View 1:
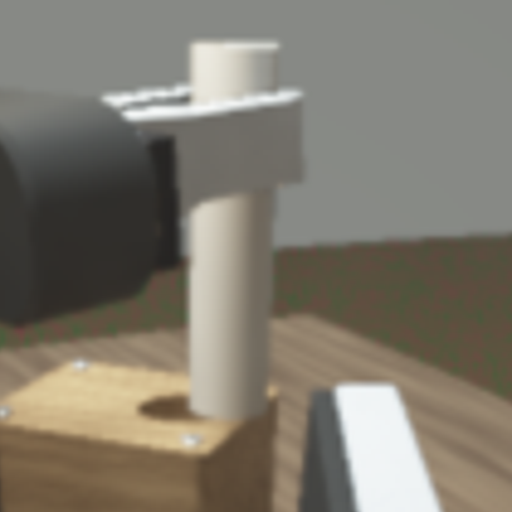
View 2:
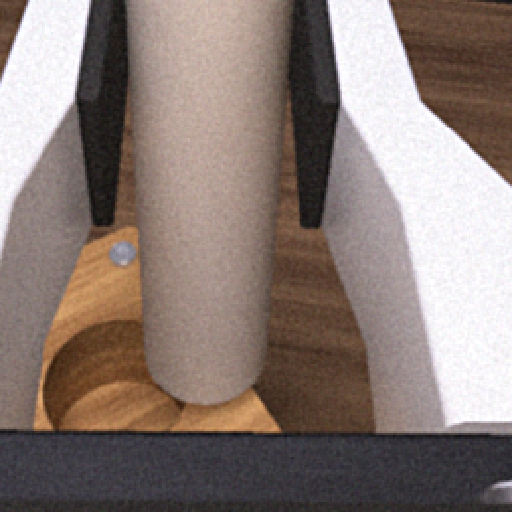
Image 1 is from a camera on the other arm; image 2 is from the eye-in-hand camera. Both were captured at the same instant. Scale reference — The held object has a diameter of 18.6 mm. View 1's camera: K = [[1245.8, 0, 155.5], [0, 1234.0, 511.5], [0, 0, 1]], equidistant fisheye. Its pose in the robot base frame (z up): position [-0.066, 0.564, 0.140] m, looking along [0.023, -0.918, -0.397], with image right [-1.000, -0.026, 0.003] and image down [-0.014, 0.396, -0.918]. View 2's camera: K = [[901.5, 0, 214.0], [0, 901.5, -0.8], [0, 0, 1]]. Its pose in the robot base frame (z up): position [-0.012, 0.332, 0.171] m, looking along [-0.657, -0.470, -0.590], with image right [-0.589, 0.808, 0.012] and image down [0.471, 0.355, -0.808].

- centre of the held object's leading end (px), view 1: (228, 406)
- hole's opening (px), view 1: (181, 408)
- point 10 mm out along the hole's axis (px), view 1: (182, 369)
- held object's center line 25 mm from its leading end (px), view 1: (231, 304)
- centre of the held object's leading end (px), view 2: (205, 347)
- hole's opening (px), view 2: (116, 383)
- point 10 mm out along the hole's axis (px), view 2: (112, 345)
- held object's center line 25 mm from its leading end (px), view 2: (206, 240)
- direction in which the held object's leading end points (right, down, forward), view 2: [-0.01, 0.81, 0.59]
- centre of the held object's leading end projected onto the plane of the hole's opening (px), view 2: (205, 360)
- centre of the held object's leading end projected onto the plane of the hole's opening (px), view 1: (228, 420)
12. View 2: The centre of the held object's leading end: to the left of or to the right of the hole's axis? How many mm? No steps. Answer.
14 mm right
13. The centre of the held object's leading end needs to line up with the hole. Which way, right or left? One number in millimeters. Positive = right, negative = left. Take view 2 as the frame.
-14
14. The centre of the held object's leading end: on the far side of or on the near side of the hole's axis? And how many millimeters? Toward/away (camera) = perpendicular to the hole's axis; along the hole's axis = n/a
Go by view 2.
3 mm to the far side
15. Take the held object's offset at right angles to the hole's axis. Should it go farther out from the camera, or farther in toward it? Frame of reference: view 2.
Farther in toward the camera, 3 mm.
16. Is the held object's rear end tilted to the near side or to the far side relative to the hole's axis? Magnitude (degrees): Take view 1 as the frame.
0 deg
